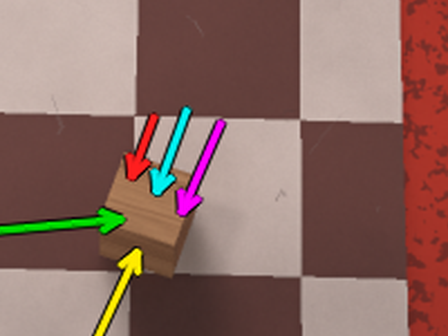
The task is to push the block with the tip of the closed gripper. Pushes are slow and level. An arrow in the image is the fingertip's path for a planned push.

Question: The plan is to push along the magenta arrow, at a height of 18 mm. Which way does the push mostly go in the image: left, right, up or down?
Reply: down

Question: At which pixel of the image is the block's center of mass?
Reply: [148, 216]

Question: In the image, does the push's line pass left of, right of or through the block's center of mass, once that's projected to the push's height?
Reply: Right of it

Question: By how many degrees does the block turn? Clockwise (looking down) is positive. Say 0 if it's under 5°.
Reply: 54
